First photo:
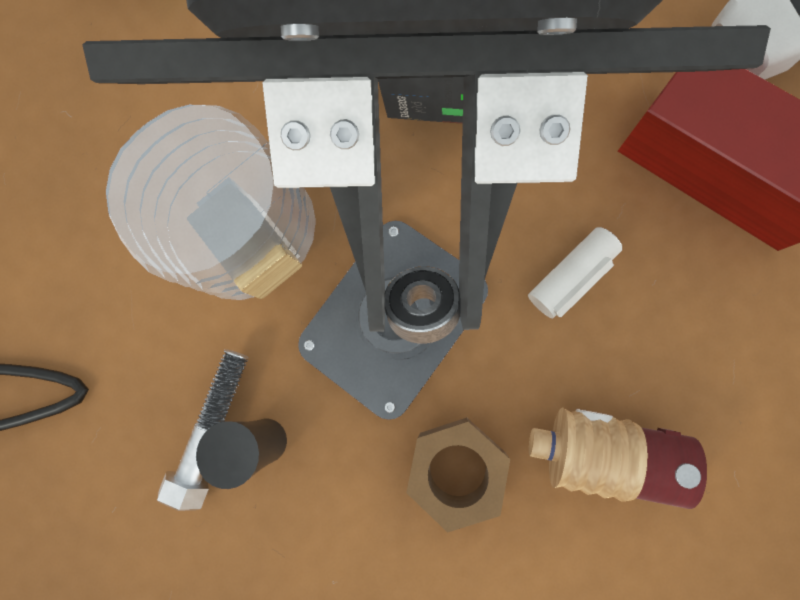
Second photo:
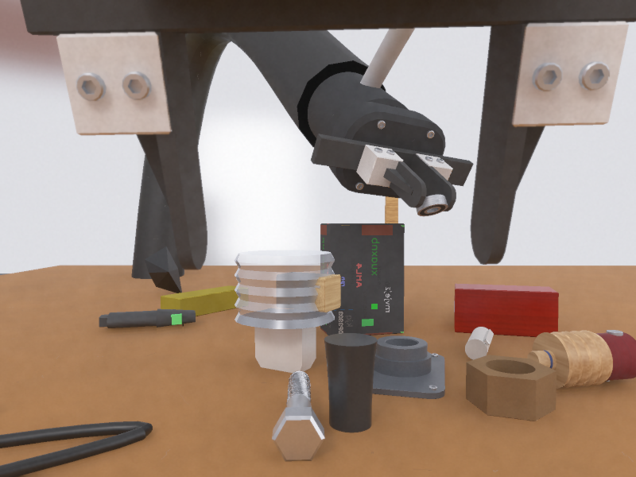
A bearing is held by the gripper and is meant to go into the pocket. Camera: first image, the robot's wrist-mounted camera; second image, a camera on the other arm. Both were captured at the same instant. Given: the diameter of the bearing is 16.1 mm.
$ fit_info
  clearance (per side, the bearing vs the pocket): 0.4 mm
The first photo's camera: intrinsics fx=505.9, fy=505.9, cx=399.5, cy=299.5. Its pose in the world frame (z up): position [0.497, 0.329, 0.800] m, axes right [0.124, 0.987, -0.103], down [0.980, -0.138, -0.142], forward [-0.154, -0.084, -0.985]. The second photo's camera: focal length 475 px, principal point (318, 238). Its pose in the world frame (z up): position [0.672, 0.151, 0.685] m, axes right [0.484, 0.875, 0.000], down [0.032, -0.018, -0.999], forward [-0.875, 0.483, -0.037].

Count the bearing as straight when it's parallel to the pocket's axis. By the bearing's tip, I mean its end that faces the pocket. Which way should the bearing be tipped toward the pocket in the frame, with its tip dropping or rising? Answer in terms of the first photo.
rising
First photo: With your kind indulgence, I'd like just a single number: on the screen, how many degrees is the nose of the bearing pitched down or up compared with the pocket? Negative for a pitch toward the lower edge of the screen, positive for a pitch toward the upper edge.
-23°
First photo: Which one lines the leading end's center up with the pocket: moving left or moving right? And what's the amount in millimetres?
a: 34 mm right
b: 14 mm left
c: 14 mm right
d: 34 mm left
b
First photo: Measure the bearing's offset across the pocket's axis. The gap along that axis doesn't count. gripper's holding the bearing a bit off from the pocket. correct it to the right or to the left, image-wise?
to the left
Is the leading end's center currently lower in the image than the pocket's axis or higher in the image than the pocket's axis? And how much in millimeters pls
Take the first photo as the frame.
7 mm lower
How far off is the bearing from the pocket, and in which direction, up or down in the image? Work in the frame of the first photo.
7 mm down
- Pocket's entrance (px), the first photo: (395, 315)
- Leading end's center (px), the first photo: (423, 310)
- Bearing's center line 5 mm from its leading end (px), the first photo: (421, 298)
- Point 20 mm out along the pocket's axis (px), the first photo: (388, 308)
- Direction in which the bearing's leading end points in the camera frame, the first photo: [0.12, 0.52, 0.85]
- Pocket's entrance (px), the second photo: (401, 341)
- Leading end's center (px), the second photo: (432, 210)
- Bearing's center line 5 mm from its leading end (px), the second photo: (430, 201)
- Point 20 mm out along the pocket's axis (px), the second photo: (401, 304)
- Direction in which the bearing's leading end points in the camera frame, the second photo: [0.17, 0.93, -0.32]
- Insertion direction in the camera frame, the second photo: [0.00, 1.00, 0.04]
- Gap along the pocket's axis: 70 mm
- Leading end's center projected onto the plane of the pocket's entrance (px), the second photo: (431, 342)
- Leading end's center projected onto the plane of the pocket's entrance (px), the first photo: (434, 334)
